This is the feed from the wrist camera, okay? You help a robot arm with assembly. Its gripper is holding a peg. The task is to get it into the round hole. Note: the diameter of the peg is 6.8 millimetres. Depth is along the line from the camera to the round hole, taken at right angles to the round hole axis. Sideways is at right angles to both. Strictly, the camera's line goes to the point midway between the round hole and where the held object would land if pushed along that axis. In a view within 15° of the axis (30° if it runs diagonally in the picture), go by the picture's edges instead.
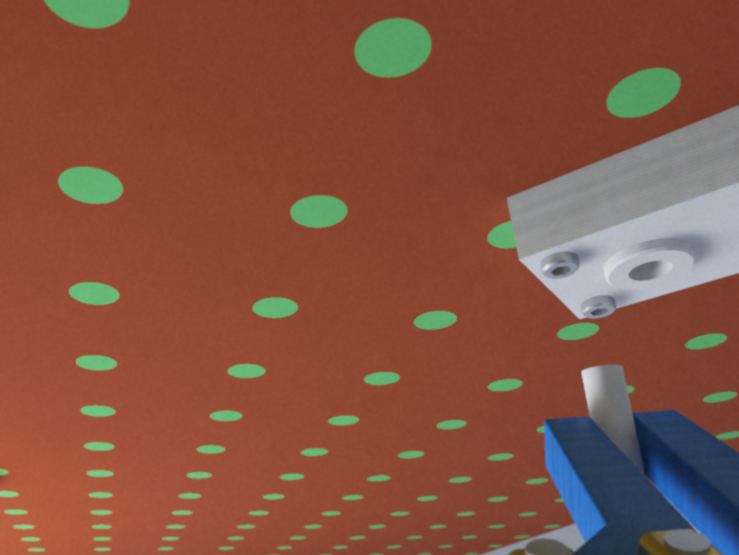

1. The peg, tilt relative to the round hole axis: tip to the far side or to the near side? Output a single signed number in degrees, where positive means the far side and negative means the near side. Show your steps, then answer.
If it were straight, the peg would be seen about 71° from end-on
It's seen about 78° from end-on
Its tail end leans 78 - 71 = 7° to the far side, so its tip points to the near side
So: -7
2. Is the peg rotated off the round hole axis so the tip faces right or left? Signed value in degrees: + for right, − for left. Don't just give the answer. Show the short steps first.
Tip at (601, 369)
10 mm back along its center line: (613, 426)
If it were straight, that would be at (615, 424)
The difference has a component of 2.7 px left
At about 6.22 px/mm, that's 2.7 / 6.22 = 0.4 mm
Its tail end leans asin(0.4 / 10) = 2° that way, so its tip points right
So: +2
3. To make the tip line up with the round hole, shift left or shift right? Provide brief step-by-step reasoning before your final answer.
Tip at (601, 369), round hole at (650, 270)
Gap along the axis ≈ 18.1 mm
Pushed straight in, it lands at (580, 279)
Its miss has a component of 70.0 px left
Scale that way ≈ 5.76 px/mm
Offset = 70.0 / 5.76 = 12.2 mm
So: Right
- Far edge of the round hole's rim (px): (651, 279)
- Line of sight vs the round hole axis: 65 degrees
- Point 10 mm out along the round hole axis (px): (664, 319)
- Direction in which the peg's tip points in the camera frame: [-0.06, -0.94, 0.35]
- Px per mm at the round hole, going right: 5.9
